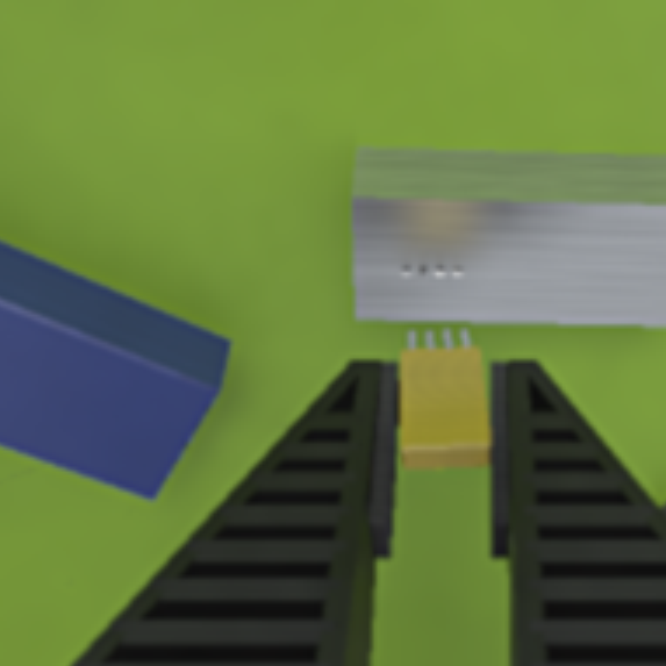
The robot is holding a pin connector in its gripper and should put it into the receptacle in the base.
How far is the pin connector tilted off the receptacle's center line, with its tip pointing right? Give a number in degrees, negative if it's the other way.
-1.6
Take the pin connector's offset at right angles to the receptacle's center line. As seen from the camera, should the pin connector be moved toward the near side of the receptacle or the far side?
near
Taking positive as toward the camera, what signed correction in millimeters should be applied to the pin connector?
+6.3 mm
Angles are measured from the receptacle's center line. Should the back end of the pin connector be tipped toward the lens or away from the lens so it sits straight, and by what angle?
Away from the lens, 5.7°
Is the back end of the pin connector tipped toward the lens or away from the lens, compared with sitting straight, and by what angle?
Toward the lens, 5.7°
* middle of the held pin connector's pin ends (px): (438, 332)
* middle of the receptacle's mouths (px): (432, 270)
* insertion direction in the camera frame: [-0.03, -0.67, 0.74]
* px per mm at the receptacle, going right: 6.8
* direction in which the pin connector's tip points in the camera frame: [-0.06, -0.59, 0.80]
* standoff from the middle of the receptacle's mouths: 6.5 mm
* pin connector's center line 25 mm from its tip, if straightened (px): (439, 449)
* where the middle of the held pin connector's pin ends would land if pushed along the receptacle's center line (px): (438, 306)
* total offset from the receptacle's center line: 6.4 mm
